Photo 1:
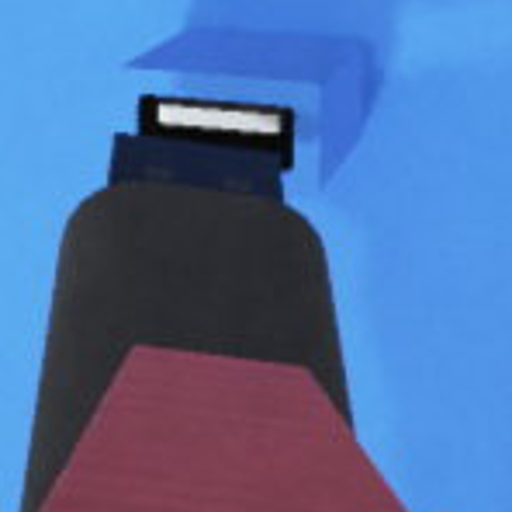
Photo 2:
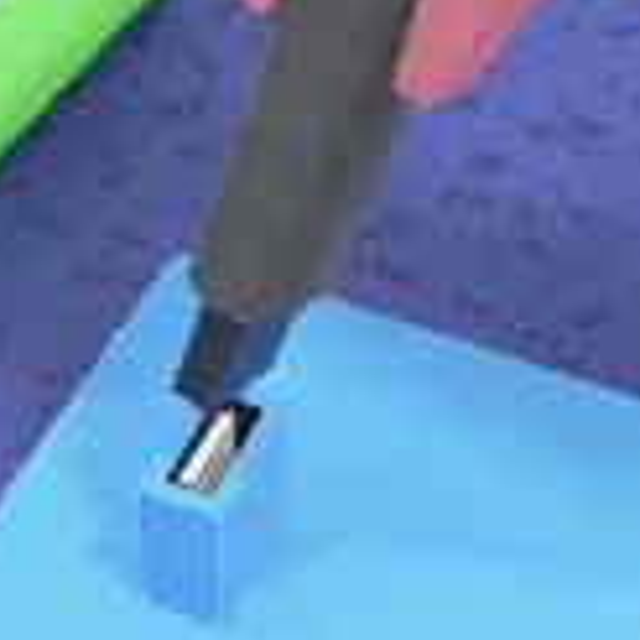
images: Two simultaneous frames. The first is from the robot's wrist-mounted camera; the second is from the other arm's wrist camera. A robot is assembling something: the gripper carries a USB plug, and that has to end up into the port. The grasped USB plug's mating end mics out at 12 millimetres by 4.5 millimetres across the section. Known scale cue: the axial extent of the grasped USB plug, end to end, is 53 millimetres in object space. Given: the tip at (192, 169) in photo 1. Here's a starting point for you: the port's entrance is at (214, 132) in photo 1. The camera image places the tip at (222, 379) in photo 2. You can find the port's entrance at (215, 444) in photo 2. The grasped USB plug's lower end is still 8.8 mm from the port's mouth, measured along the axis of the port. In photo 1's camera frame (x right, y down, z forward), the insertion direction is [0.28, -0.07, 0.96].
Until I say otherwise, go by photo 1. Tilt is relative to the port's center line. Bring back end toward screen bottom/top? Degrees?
Toward screen top, 12°
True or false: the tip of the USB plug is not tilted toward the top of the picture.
False
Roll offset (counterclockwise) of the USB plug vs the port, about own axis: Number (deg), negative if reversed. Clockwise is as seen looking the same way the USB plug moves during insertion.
-9
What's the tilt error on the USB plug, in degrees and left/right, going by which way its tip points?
16° left
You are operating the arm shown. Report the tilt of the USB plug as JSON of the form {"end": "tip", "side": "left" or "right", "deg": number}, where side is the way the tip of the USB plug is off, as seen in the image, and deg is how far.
{"end": "tip", "side": "left", "deg": 16}
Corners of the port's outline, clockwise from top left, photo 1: (137, 93), (295, 106), (293, 173), (136, 157)
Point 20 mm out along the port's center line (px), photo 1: (132, 202)
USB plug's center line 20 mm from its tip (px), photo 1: (193, 326)
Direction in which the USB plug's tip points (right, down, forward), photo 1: [0.00, -0.29, 0.96]
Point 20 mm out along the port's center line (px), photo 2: (210, 299)
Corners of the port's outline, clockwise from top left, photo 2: (219, 393), (266, 409), (210, 498), (163, 481)
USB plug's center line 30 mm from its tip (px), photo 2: (325, 112)
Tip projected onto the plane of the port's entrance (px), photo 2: (224, 440)
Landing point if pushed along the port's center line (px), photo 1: (224, 140)
